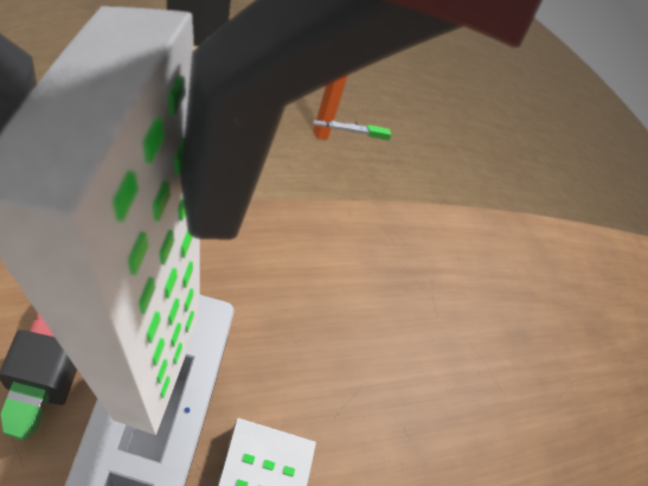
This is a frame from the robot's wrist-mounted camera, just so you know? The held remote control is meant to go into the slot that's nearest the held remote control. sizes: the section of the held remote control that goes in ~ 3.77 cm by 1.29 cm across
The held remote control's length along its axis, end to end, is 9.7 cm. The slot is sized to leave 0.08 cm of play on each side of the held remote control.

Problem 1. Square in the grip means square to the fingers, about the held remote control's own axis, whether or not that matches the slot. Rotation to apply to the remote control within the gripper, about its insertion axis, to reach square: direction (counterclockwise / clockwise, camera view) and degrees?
counterclockwise, 22°
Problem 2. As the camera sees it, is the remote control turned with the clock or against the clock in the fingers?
with
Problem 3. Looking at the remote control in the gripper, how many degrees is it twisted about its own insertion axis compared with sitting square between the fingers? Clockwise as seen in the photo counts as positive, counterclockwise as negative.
22°
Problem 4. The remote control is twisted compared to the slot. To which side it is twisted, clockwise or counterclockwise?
Clockwise
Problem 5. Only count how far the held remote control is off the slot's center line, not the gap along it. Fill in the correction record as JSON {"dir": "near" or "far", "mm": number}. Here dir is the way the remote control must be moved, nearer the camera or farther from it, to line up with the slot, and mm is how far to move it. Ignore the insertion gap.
{"dir": "near", "mm": 1}
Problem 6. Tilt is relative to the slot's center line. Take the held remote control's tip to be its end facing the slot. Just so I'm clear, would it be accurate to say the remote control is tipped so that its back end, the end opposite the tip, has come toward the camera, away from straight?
Yes
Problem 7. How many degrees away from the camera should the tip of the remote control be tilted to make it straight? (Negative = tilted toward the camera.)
-7°
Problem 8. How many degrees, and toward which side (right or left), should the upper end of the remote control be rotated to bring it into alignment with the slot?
5° to the right
